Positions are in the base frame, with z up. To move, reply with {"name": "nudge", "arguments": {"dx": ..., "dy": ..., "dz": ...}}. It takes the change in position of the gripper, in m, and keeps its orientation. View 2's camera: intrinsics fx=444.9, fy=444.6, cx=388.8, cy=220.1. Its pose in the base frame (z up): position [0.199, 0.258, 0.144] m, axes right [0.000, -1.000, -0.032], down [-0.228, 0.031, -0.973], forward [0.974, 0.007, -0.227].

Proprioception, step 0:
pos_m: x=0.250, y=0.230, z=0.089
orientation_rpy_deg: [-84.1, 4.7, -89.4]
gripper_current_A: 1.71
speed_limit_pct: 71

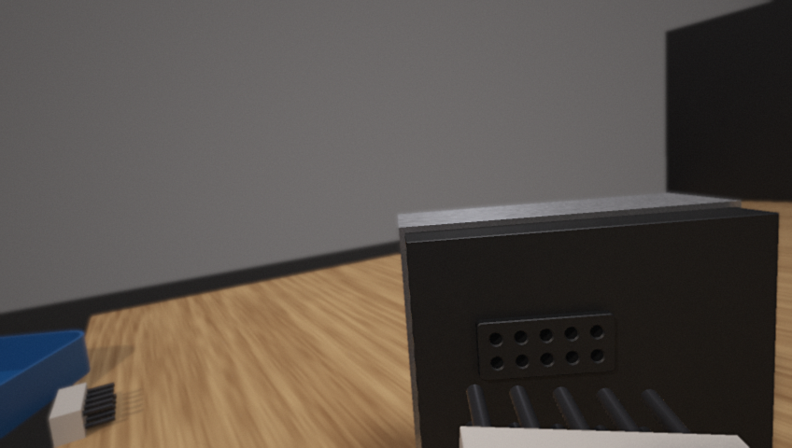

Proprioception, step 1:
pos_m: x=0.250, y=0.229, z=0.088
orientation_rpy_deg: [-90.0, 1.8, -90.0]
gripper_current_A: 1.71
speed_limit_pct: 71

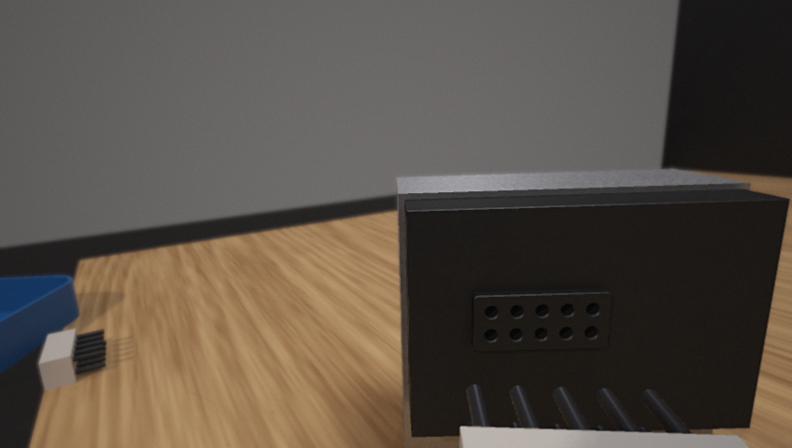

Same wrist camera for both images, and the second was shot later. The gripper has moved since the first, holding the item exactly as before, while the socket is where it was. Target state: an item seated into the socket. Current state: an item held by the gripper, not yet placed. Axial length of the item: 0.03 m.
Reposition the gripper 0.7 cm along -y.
{"name": "nudge", "arguments": {"dx": 0.000, "dy": -0.007, "dz": 0.000}}
